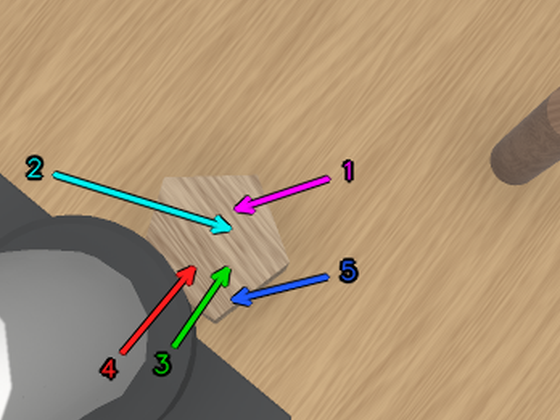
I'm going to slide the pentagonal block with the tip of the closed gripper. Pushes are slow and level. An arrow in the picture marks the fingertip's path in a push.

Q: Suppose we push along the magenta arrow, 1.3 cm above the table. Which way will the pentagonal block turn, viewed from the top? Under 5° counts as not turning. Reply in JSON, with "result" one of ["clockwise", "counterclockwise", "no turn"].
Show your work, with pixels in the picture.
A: The push goes from (327, 179) to (237, 208).
In the picture, it goes mostly left.
The center of mass is at (213, 244).
The push's line passes above the center of mass.
Pushing left, above the center of mass, turns it counterclockwise.
Answer: {"result": "counterclockwise"}
